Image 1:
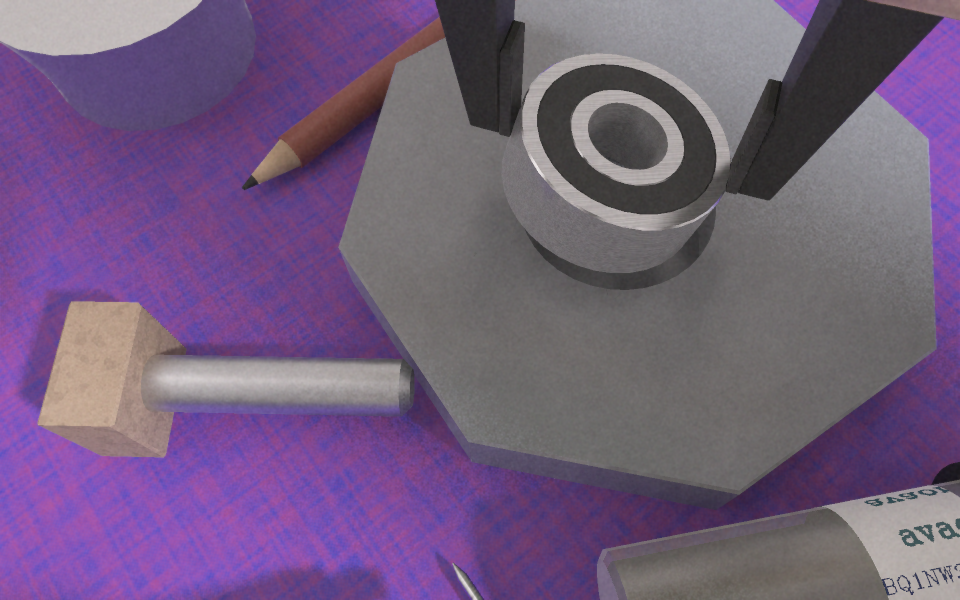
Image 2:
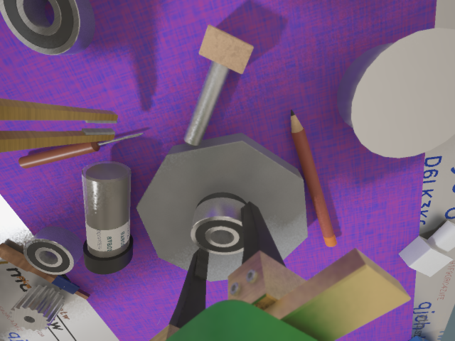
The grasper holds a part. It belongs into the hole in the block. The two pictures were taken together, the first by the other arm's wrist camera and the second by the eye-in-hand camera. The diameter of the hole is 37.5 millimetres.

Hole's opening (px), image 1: (616, 201)
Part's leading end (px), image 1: (600, 184)
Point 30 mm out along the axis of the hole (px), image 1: (642, 100)
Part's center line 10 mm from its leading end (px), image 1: (619, 150)
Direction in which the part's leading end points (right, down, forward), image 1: [-0.20, 0.46, 0.87]
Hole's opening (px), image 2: (223, 216)
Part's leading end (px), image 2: (223, 218)
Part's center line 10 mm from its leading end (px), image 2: (222, 231)
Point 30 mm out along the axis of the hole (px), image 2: (220, 250)
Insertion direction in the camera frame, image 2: [0.03, -0.44, 0.90]
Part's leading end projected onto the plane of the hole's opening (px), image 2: (224, 211)
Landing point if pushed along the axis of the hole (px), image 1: (596, 205)
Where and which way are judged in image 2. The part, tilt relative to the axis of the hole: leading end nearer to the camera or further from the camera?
Nearer
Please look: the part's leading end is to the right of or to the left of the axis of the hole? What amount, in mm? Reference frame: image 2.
1 mm right
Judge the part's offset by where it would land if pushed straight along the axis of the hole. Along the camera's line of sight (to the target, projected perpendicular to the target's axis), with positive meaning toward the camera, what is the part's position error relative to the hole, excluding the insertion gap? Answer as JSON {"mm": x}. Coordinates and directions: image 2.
{"mm": 4}
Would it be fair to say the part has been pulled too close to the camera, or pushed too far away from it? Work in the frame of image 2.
pulled
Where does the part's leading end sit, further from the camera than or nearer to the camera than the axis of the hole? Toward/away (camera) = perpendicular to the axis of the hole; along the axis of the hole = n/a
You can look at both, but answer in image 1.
Nearer
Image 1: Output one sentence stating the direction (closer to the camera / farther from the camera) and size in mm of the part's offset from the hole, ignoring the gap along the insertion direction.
The part is 2 mm closer to the camera.
